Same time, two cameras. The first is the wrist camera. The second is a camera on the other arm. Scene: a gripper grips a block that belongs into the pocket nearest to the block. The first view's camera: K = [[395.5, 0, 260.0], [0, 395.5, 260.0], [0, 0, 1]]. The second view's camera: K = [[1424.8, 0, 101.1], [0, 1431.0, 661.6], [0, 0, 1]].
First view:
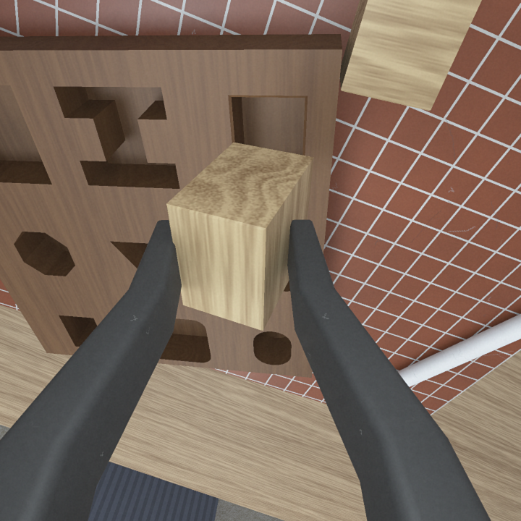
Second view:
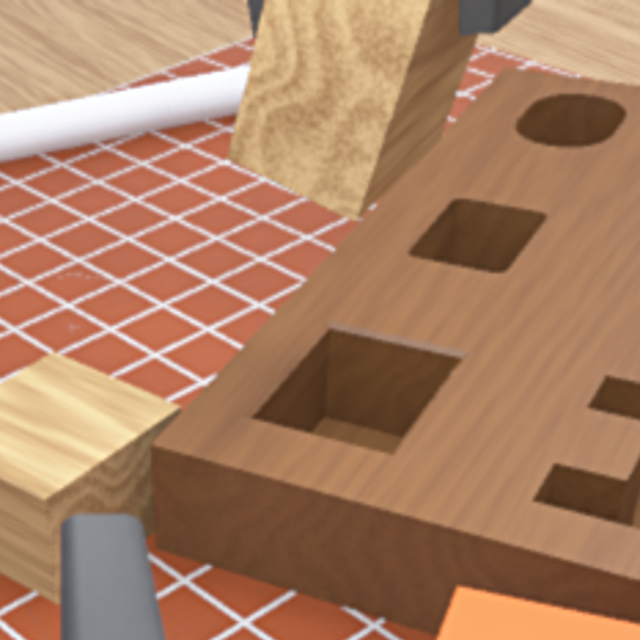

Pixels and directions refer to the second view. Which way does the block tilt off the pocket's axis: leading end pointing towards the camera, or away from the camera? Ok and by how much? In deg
Away, 7°
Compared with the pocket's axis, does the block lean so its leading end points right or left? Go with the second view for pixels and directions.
Left
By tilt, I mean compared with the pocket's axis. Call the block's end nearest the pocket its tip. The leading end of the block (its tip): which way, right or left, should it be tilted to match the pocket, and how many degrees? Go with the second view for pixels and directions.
Right, 13°
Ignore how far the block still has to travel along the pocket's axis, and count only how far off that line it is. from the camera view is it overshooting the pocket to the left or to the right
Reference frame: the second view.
to the left
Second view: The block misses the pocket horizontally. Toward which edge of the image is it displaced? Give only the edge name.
left
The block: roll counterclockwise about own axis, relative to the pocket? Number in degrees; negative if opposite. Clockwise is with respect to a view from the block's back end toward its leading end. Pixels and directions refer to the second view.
-2
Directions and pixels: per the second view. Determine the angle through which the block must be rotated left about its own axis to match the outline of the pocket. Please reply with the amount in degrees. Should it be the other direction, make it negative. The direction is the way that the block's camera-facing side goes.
-2
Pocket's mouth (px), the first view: (268, 145)
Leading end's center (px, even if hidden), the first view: (271, 199)
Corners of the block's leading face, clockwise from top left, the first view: (235, 143), (312, 157), (302, 248), (238, 232)
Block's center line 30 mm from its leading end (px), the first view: (229, 256)
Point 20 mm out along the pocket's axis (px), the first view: (262, 168)
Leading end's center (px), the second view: (335, 152)
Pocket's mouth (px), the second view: (358, 383)
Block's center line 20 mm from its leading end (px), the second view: (370, 37)
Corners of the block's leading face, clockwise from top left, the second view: (230, 160), (318, 89), (435, 144), (354, 221)
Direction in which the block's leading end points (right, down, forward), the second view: [-0.15, 0.62, 0.77]
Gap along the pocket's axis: 0.0446 m
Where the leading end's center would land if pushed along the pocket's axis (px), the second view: (323, 383)
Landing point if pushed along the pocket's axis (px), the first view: (283, 139)
